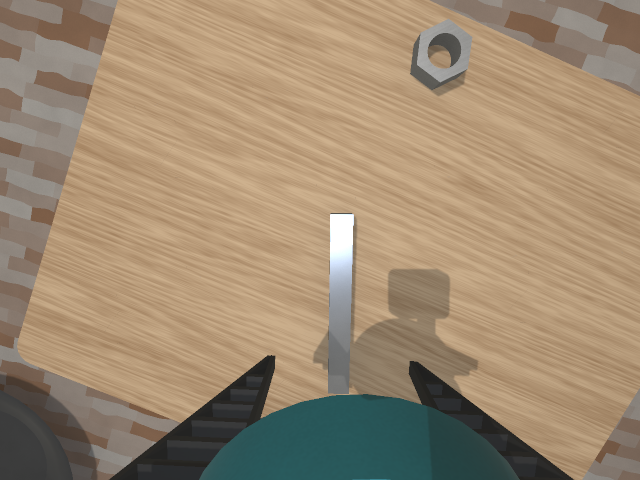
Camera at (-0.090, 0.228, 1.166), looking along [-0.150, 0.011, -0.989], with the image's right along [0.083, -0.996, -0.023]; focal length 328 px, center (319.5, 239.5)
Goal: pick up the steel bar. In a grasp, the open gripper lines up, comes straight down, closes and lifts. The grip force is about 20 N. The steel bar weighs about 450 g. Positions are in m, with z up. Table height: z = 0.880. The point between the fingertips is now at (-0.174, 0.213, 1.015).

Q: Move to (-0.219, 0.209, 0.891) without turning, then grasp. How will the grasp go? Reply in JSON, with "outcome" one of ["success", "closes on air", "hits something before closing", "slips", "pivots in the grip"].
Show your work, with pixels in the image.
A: Open fingertips: (298, 337) and (373, 340)
Their height above the table: 0.011 m
Way in: clear.
The fingers overlap it by 0.009 m from their tips.
Width at the pads: 0.018 m
Once gripped, the pads press on it head-on.
Weight: about 450 g
Center of mass: (339, 304), 0.032 m horizontally from the middle of where it's gripped
The pads can hold that.
Answer: {"outcome": "success"}
